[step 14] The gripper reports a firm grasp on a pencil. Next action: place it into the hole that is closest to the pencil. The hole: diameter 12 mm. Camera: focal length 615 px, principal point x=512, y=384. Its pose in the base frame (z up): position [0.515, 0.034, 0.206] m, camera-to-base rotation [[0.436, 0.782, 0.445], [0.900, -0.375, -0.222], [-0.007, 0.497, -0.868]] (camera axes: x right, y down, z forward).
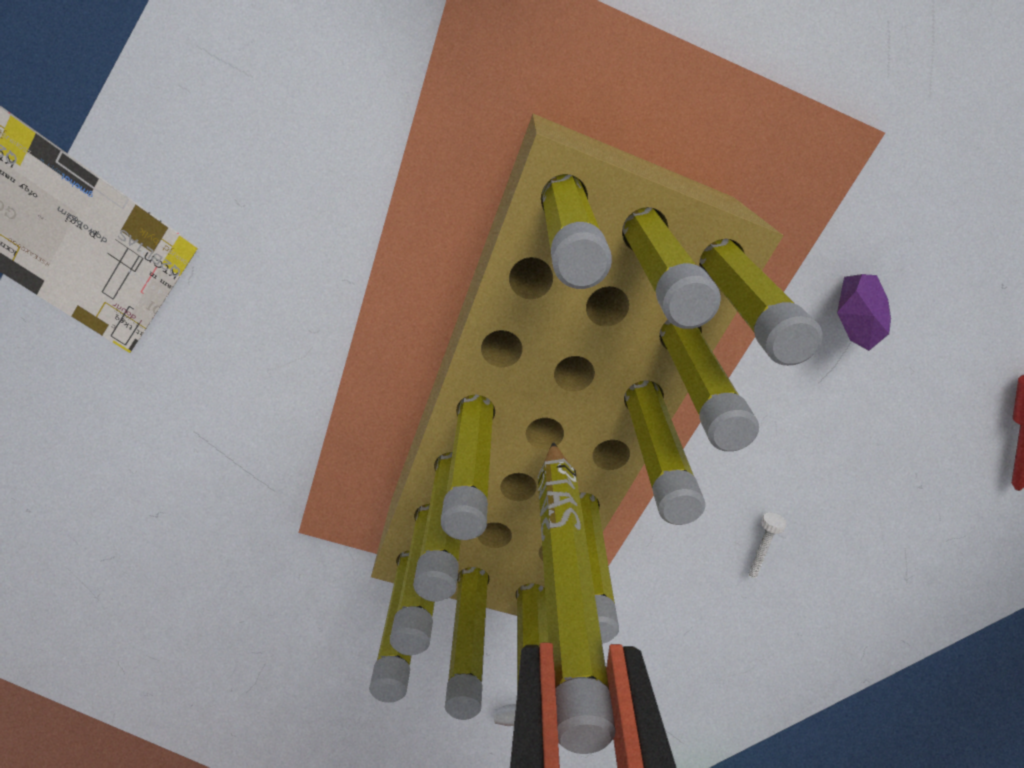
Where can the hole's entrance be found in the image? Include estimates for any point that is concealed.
x=544, y=433
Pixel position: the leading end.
x=553, y=443
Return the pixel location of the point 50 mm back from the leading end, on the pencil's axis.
x=567, y=568
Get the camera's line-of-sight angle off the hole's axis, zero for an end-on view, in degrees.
35 deg
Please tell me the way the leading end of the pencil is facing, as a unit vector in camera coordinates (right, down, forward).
[0.00, -0.49, 0.87]
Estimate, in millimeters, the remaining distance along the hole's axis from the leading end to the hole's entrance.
6.6 mm
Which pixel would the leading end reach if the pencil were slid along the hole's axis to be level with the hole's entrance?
x=552, y=431
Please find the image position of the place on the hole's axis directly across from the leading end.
x=545, y=446
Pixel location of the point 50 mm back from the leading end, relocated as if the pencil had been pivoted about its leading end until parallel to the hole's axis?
x=564, y=569
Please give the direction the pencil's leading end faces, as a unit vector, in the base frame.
[0.00, -0.01, -1.00]
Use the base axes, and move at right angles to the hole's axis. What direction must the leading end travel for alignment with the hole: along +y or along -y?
-y
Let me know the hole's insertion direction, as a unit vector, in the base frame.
[0.00, 0.00, -1.00]
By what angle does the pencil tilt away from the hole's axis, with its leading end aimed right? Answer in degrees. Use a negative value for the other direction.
-1
